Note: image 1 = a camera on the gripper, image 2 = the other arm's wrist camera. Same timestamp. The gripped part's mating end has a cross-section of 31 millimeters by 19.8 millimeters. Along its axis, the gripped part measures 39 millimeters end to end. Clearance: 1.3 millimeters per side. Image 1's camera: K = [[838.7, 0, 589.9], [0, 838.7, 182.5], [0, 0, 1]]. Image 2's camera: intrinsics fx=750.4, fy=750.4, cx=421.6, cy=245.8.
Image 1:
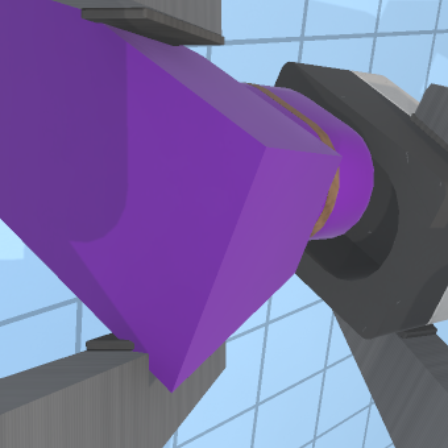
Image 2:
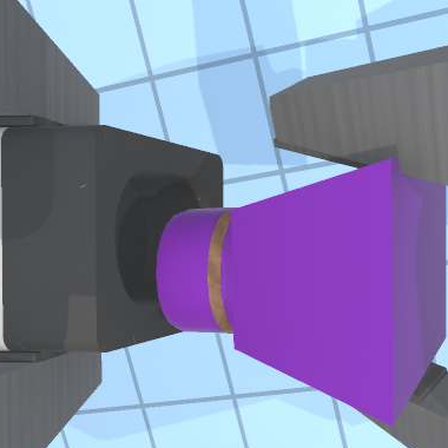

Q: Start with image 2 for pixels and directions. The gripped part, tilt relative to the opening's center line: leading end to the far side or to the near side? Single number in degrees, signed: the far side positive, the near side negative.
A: 0

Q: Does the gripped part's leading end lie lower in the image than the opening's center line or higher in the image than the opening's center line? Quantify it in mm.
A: 5 mm lower

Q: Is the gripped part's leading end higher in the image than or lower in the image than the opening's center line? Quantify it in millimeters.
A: 5 mm lower

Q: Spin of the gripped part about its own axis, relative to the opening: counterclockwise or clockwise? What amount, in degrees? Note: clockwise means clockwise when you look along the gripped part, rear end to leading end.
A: 4 degrees counterclockwise

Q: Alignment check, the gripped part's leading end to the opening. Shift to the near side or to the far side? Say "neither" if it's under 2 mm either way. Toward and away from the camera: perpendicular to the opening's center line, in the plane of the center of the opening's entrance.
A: near side

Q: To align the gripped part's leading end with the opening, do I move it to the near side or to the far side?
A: near side

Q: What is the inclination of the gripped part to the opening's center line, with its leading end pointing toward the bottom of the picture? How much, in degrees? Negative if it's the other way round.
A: -1

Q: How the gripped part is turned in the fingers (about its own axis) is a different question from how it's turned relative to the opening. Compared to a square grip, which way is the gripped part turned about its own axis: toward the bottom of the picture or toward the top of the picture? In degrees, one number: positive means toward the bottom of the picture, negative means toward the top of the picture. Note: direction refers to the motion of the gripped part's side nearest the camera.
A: -29
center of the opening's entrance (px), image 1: [327, 196]
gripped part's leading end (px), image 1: [310, 162]
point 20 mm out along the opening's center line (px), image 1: [229, 200]
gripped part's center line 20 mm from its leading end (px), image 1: [208, 159]
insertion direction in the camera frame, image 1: [0.47, -0.01, 0.88]
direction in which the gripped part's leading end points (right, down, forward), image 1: [0.46, 0.00, 0.89]
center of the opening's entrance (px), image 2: [170, 238]
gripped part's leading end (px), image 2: [199, 266]
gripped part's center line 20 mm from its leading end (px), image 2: [313, 268]
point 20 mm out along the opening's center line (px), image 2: [287, 238]
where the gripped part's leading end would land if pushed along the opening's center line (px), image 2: [181, 266]
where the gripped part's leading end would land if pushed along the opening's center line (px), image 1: [324, 162]
